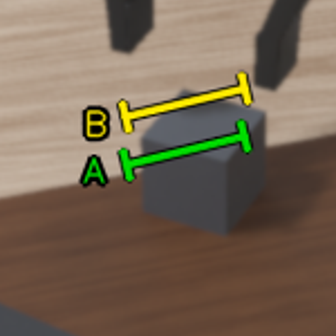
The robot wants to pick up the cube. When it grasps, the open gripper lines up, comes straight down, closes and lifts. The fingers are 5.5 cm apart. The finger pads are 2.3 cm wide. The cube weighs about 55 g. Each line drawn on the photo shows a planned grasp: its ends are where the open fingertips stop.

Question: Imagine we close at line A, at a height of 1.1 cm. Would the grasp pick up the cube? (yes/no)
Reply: no
